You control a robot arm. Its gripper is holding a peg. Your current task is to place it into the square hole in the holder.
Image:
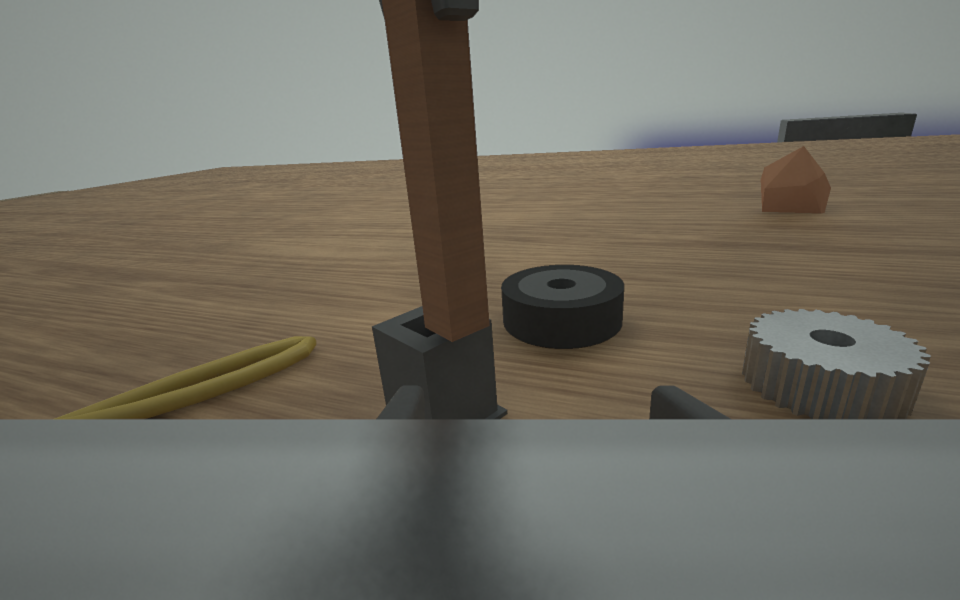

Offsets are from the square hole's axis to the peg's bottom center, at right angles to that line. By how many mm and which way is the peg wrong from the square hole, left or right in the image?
6.5 mm right
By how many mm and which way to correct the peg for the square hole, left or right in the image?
6.5 mm left
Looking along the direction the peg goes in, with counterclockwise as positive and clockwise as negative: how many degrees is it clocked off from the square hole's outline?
-4°
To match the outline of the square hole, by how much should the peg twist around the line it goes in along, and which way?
Anticlockwise, 4°.
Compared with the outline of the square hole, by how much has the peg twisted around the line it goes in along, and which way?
Clockwise, 4°.
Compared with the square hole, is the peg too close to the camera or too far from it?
Too close
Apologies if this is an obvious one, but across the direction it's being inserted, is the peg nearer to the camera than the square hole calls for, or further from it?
nearer
